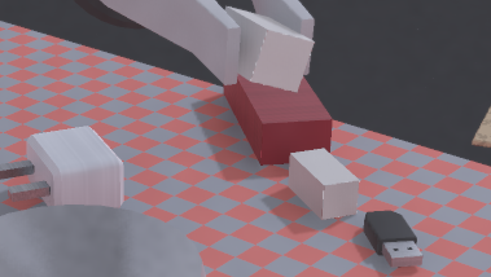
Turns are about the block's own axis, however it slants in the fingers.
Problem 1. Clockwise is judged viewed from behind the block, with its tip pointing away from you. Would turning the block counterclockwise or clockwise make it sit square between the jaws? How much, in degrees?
Clockwise, 20°
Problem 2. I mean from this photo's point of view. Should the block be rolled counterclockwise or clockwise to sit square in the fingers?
Counterclockwise
